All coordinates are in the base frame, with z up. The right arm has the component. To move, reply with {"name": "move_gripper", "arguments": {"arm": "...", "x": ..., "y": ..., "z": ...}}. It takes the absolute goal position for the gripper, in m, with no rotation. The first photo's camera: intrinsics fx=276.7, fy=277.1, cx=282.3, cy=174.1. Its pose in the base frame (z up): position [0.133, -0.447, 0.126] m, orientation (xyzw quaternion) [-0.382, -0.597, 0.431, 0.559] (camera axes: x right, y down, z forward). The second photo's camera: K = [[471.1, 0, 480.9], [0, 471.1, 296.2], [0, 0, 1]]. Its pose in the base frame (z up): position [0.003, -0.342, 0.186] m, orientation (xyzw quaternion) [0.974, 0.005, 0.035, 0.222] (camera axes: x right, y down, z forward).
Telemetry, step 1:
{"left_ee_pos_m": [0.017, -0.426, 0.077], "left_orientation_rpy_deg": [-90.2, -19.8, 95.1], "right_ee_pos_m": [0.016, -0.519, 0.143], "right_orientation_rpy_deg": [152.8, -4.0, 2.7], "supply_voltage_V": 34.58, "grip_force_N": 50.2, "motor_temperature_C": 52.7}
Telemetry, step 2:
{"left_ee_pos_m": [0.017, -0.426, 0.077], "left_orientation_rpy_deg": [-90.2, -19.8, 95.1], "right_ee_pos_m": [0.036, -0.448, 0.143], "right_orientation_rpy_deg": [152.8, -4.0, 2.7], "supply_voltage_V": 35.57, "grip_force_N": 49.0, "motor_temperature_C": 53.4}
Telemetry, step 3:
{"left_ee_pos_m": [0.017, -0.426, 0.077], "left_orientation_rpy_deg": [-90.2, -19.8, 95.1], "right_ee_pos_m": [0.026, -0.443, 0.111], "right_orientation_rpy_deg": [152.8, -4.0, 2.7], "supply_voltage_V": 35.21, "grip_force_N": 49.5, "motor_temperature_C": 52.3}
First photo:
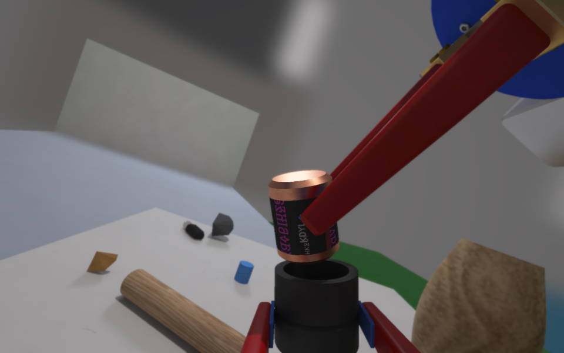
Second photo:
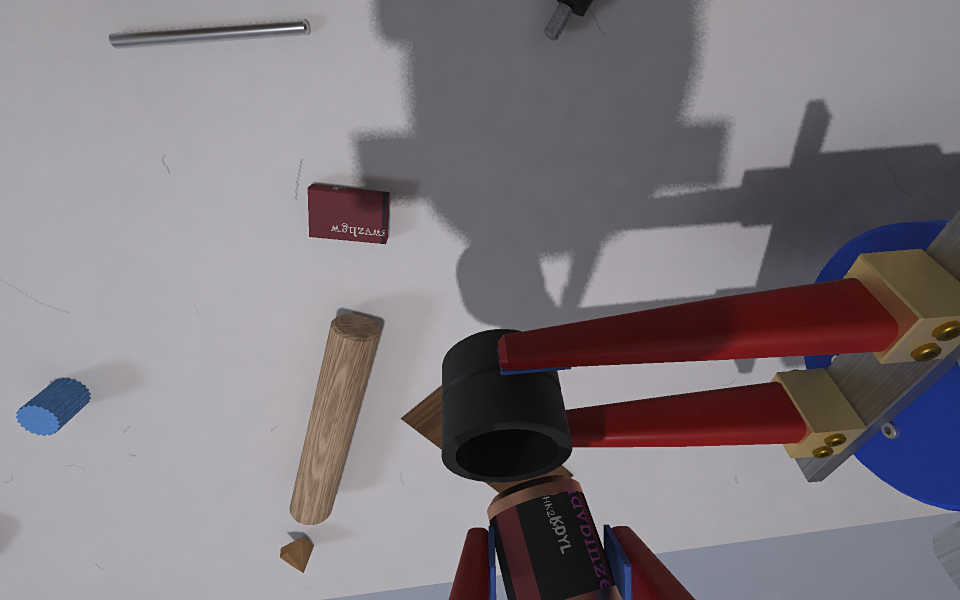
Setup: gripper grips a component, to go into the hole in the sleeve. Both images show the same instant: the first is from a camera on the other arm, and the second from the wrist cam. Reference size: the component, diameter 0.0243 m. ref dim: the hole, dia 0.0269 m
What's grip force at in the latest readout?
49.5 N
